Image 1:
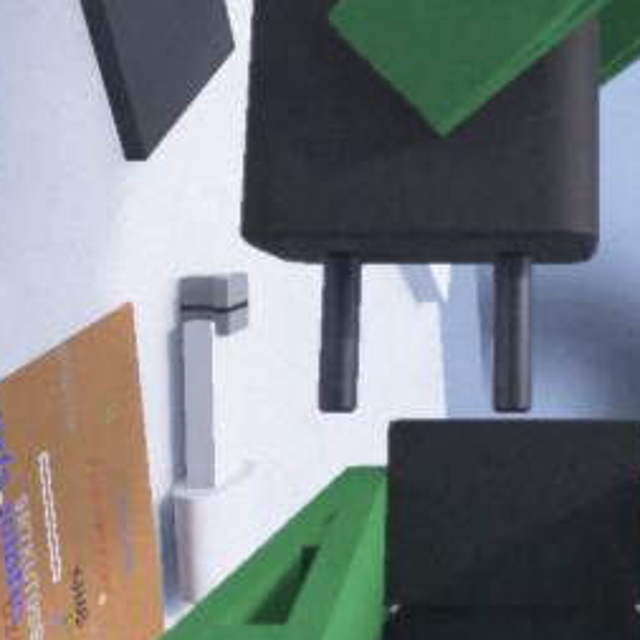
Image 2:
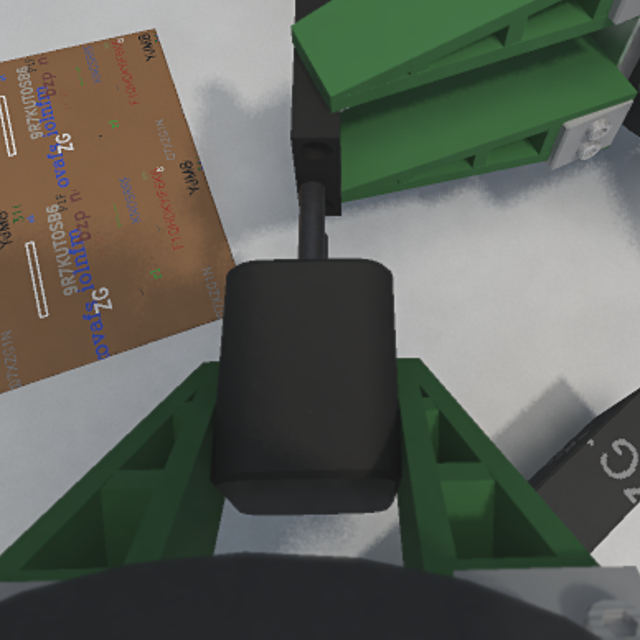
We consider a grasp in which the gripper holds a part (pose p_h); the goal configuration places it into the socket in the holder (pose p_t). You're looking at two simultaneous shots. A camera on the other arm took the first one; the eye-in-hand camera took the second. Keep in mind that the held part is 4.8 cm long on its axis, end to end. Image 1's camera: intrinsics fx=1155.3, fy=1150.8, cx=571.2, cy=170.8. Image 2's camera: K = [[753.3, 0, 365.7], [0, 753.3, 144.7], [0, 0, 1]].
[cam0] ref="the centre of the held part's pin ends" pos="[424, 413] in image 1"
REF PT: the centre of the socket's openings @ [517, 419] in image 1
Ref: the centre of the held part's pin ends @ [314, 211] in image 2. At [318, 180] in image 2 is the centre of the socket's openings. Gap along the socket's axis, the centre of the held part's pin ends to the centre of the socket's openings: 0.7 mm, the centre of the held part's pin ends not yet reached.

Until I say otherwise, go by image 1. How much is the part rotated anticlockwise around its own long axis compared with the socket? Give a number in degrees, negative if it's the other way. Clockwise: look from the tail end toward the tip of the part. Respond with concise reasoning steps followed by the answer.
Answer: Across its tip, its midline runs from [317, 413] to [531, 413]
Matched to the socket, that would run from [317, 413] to [531, 413]
So it's rolled about 0°
=> 0

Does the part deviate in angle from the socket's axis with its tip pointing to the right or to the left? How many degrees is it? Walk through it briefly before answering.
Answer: Tip at [424, 413]
30 mm back along its center line: [430, 144]
If it were straight, that would be at [430, 144]
The difference has a component of 0.0 px to the right
At about 8.86 px/mm, that's 0.0 / 8.86 = 0.0 mm
Its tail end leans asin(0.0 / 30) = 0° that way
=> 0 deg

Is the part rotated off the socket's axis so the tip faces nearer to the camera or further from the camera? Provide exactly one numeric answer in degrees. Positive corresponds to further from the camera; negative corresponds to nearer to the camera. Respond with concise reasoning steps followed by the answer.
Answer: Tip at [424, 413]
30 mm back along its center line: [430, 144]
If it were straight, that would be at [430, 144]
The difference has a component of 0.0 px nearer to the camera
At about 1.87 px/mm, that's 0.0 / 1.87 = 0.0 mm
Its tail end leans asin(0.0 / 30) = 0° that way
=> 0

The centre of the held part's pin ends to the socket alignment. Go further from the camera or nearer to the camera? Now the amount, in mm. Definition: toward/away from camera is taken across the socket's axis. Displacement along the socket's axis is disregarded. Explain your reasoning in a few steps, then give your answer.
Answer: Image 1: tip at [424, 413], socket at [517, 419]
Image 2: tip at [314, 211], socket at [318, 180]
Let g be the gap along the axis, d the offset away from image 1's camera, and s the offset to the right in image 1
s ≈ -10.0 mm
In image 1 it looks 0.7 mm out along the axis: 1.0 g + 0.02 d = 0.7
In image 2 it looks -0.5 mm across the axis (right is positive): -0.99 d - 0.13 s = -0.5
Solving: g = 0.7 mm, d = 1.8 mm
=> 1.8 mm nearer

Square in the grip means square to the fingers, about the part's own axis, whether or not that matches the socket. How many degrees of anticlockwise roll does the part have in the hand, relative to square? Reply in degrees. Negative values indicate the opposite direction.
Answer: 0
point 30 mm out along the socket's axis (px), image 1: [519, 148]
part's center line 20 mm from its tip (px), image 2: [313, 316]
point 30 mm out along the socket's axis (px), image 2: [316, 353]
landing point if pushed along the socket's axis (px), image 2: [314, 208]
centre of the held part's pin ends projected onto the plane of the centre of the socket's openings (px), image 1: [424, 419]
